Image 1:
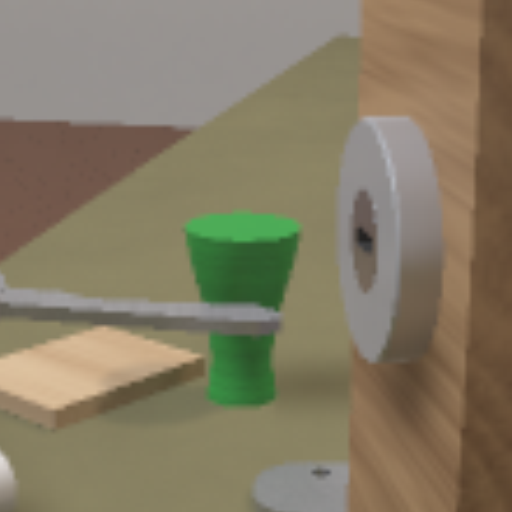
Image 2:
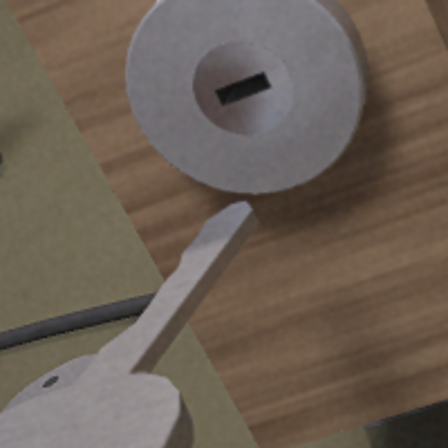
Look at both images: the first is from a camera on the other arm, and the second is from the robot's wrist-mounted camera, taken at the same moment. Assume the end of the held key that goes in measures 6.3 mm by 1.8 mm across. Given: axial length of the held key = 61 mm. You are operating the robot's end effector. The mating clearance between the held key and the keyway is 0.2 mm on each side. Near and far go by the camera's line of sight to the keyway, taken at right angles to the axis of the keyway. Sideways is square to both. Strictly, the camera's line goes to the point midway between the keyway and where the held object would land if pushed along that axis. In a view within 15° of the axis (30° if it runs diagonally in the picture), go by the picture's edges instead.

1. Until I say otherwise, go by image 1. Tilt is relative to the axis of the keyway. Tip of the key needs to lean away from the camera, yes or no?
Yes
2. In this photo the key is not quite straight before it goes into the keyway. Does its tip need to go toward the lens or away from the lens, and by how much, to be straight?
Away from the lens, 6°
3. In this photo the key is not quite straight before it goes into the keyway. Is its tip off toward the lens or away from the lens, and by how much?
Toward the lens, 6°
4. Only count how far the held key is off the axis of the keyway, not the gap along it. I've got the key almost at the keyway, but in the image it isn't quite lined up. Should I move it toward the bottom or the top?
top
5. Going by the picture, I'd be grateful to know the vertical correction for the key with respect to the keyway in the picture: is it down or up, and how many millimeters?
Up, 9.3 mm
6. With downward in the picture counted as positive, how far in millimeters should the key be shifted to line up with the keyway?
-9.3 mm
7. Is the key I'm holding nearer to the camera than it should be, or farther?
It's farther than it should be.
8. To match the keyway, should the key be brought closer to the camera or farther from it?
Closer
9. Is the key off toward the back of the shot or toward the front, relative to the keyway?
Toward the back
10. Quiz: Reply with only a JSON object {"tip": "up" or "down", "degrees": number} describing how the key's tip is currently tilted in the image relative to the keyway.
{"tip": "down", "degrees": 6}
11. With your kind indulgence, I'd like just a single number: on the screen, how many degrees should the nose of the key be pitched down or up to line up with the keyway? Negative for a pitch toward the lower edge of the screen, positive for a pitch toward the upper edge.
+6°
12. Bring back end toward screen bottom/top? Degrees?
Toward screen bottom, 6°
